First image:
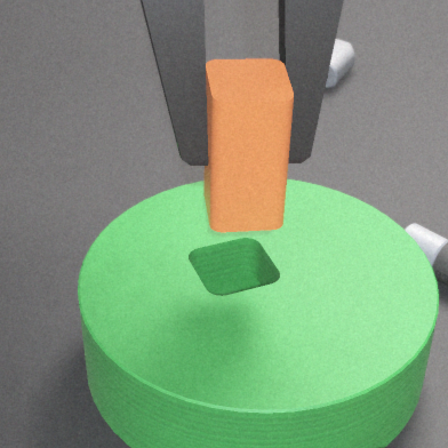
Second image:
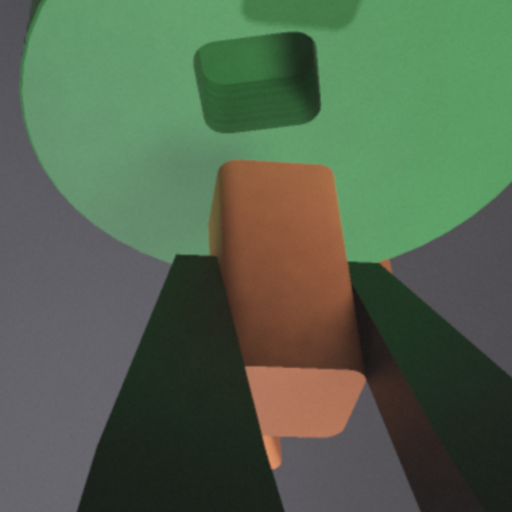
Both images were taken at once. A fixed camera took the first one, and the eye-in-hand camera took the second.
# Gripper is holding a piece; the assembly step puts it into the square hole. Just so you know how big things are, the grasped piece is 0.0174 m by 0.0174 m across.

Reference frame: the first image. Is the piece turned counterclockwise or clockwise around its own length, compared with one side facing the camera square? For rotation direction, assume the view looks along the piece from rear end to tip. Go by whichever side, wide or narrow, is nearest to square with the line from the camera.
Counterclockwise
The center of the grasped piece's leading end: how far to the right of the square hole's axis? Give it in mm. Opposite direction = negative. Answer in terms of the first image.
2
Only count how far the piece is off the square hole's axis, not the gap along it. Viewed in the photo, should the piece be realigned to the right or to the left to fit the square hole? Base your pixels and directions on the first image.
Left
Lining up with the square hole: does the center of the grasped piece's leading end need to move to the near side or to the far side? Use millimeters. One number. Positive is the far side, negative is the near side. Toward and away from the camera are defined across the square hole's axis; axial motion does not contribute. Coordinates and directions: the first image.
4
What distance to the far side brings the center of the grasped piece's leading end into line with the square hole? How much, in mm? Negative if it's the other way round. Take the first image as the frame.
4
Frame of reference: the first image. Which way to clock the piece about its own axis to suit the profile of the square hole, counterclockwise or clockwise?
Counterclockwise
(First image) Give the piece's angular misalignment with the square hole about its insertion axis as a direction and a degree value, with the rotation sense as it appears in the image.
clockwise 15 deg
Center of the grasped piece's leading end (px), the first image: (243, 208)
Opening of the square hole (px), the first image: (234, 265)
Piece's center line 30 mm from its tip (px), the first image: (248, 99)
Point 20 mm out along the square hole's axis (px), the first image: (235, 202)
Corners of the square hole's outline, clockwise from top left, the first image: (183, 251), (254, 235), (285, 280), (211, 298)
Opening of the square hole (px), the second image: (258, 85)
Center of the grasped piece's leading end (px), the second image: (269, 201)
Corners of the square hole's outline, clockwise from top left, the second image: (189, 44), (315, 28), (322, 122), (207, 136)
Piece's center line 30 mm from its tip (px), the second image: (285, 372)
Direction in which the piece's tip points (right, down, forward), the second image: [-0.02, -0.76, 0.65]
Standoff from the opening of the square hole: 22 mm
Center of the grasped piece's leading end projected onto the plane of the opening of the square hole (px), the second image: (261, 107)
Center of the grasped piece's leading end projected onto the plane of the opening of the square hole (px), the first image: (241, 277)
